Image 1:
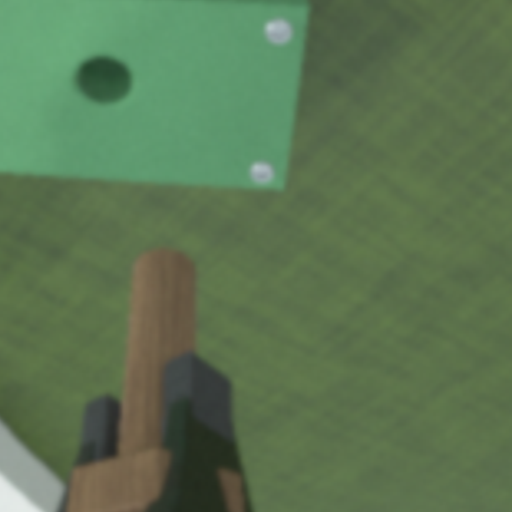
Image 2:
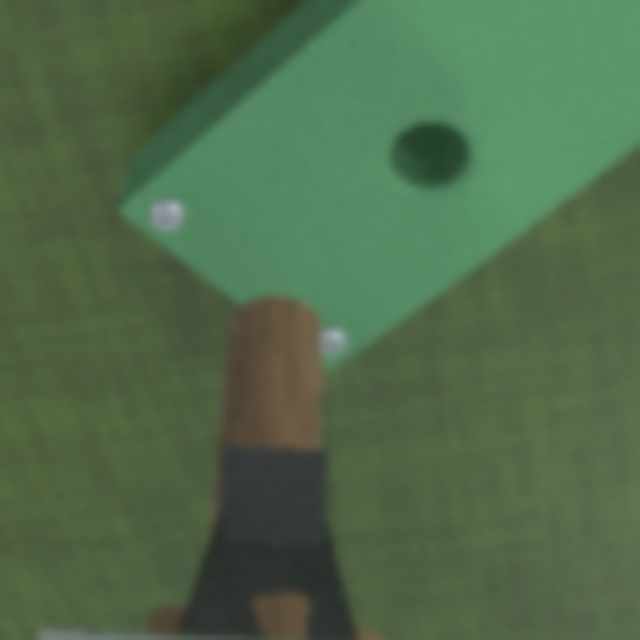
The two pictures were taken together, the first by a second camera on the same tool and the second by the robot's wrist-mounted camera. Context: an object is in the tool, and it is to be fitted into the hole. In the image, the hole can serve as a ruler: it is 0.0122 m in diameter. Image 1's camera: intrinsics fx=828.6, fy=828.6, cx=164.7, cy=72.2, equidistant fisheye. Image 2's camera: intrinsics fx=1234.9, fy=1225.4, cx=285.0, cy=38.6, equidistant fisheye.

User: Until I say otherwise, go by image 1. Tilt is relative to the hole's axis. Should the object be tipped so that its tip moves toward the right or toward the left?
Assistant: Its tip should move toward the right.
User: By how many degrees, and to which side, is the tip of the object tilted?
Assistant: 2° to the left
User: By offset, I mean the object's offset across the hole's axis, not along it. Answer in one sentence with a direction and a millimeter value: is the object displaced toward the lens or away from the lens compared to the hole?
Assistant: It is displaced 13.4 mm away from the lens.
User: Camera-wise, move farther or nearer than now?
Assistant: Nearer
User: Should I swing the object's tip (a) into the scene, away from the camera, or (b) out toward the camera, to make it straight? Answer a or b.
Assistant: b
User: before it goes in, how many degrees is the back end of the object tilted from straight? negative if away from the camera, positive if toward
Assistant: +2°
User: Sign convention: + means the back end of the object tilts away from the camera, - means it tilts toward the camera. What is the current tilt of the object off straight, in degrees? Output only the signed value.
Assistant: -2
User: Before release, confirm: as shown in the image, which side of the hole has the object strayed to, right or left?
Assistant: Right
